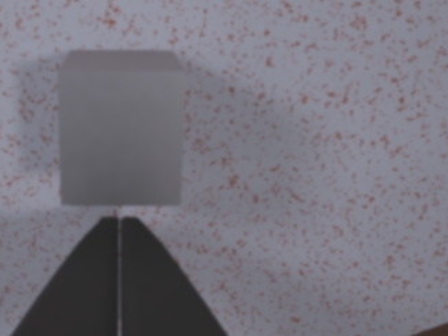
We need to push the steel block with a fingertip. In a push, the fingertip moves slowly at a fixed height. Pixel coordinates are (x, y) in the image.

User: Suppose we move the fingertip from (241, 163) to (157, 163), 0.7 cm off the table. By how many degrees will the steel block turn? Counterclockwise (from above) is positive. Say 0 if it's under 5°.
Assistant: -32
